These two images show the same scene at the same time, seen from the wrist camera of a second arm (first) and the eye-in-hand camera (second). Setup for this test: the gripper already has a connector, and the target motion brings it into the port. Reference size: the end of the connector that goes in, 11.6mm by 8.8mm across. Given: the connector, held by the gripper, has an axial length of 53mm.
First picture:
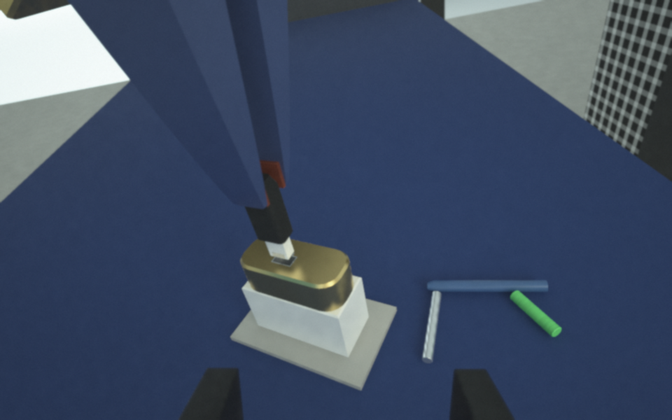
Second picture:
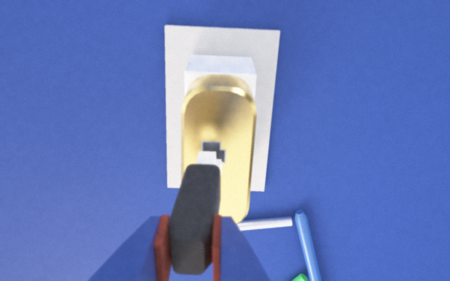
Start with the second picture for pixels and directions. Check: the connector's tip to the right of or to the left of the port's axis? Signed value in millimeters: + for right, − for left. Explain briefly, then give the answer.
Tip at (207, 164), port at (210, 155)
Gap along the axis ≈ 5.7 mm
Pushed straight in, it lands at (208, 157)
Its miss has a component of 2.2 px left
Scale that way ≈ 2.43 px/mm
Offset = 2.2 / 2.43 = 0.9 mm
Answer: -0.9
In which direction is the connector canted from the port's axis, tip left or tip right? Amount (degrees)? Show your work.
Tip at (207, 164)
50 mm back along its center line: (189, 250)
If it were straight, that would be at (200, 246)
The difference has a component of 10.7 px left
At about 3.59 px/mm, that's 10.7 / 3.59 = 3.0 mm
Its rear end leans asin(3.0 / 50) = 3° that way, so its tip points right
Answer: 3° right
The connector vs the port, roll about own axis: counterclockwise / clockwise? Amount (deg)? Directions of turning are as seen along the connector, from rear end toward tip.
3° counterclockwise
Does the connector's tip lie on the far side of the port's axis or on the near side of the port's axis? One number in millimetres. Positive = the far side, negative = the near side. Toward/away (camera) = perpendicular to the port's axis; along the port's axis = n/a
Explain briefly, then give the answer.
The second picture: tip at (207, 164), port at (210, 155)
The first picture: tip at (282, 253), port at (284, 259)
Let g be the gap along the axis, d the offset away from the second picture's camera, and s the offset to the right in the second picture
s ≈ -0.9 mm
In the second picture it looks 3.5 mm out along the axis: 0.44 g + 0.9 d + 0.01 s = 3.5
In the first picture it looks 3.3 mm out along the axis: 0.75 g - 0.49 d + 0.44 s = 3.3
Solving: g = 5.7 mm, d = 1.1 mm
Answer: 1.1
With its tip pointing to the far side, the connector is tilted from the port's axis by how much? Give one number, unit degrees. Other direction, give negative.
-2
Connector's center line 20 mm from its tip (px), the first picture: (273, 228)
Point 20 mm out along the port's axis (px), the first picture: (275, 232)
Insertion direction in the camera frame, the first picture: [0.16, 0.79, 0.59]
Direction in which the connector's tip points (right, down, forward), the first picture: [0.16, 0.75, 0.65]
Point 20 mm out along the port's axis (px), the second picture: (208, 179)
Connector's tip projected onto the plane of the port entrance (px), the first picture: (284, 260)
